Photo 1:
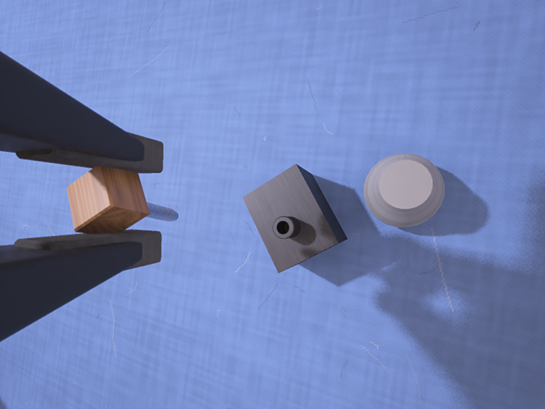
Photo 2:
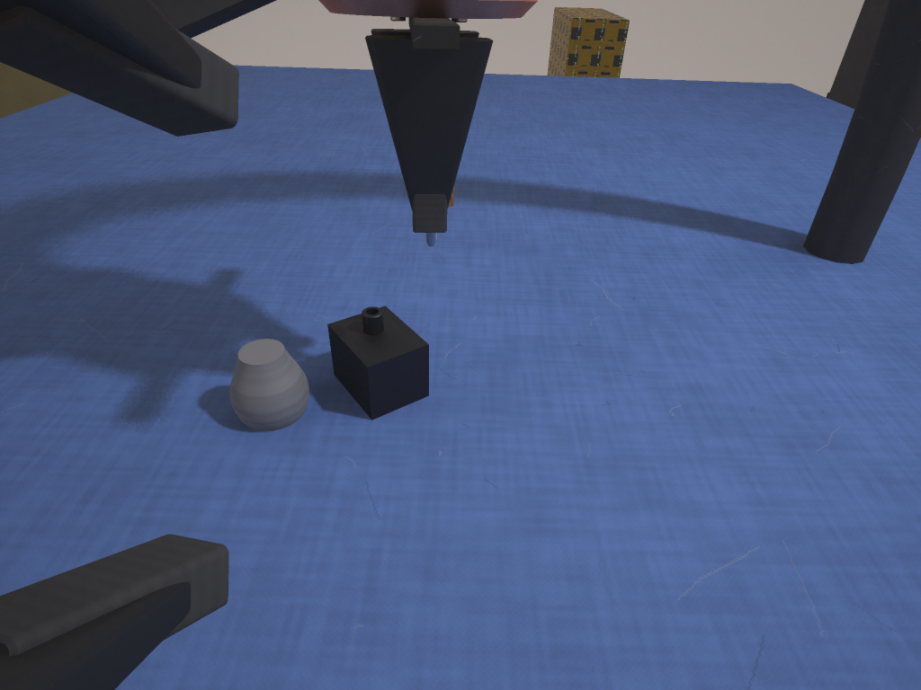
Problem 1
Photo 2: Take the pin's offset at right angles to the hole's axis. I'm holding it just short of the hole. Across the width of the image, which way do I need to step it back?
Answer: To the left.

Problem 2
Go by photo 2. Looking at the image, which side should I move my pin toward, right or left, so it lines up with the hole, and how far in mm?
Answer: Left, 27.5 mm

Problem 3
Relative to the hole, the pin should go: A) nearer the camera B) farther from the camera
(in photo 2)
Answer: B

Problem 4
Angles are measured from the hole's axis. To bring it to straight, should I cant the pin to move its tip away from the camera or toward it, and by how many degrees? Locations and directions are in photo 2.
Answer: Tip toward the camera, 8°

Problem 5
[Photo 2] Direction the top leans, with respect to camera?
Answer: Toward the camera.

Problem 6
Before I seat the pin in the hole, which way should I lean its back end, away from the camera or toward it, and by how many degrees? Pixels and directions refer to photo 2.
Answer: Away from the camera, by 8 degrees.
